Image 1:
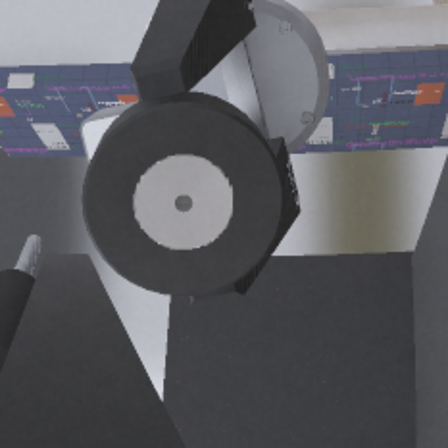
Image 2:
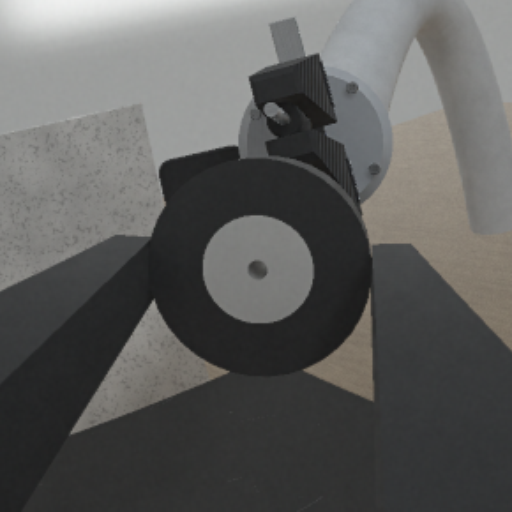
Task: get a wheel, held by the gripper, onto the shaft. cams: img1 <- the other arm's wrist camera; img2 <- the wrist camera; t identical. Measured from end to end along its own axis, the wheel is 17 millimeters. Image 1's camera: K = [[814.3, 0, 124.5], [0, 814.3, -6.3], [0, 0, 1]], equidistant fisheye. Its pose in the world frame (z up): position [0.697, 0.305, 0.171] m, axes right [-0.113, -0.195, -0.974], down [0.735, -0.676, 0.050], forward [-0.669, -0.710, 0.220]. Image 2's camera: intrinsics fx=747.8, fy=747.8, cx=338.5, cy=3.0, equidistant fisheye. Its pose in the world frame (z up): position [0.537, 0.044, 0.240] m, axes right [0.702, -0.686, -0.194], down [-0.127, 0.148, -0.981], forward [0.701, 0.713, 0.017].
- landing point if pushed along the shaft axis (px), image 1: (185, 208)
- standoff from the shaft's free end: 3.7 mm
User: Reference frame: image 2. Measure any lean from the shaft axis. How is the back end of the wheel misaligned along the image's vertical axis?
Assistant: Tilted down
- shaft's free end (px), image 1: (34, 241)
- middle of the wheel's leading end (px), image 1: (183, 203)
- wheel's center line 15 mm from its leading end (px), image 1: (182, 184)
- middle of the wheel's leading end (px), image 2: (269, 255)
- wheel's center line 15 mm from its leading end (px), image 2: (259, 267)
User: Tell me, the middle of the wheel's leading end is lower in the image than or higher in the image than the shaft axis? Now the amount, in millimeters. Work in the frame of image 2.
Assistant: lower, 30.0 mm
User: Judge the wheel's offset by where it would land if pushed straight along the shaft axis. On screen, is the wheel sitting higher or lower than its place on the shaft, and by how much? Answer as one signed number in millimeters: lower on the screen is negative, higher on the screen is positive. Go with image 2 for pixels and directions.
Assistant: -30.0 mm
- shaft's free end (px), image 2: (270, 109)
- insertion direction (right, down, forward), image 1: [-0.01, 0.00, -1.00]
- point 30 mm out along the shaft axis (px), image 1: (49, 202)
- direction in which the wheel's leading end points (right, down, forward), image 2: [0.03, 0.18, 0.98]
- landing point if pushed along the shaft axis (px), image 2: (271, 253)
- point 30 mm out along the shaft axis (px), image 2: (250, 93)
